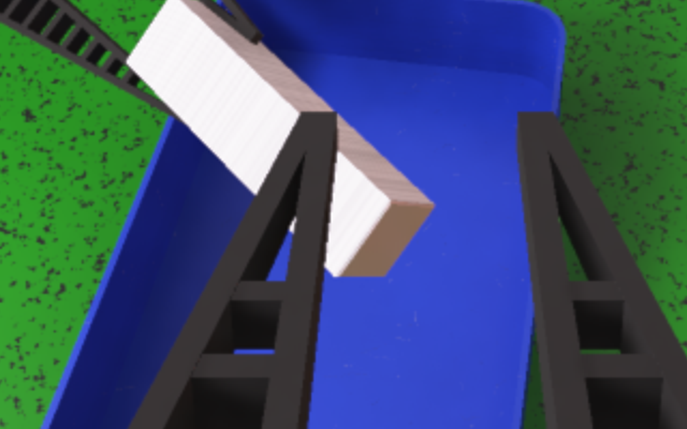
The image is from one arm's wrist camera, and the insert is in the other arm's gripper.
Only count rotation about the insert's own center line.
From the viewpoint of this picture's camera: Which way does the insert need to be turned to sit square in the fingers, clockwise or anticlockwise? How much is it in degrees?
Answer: 9 degrees clockwise
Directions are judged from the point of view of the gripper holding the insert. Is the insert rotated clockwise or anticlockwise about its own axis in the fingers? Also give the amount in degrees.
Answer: 9 degrees clockwise
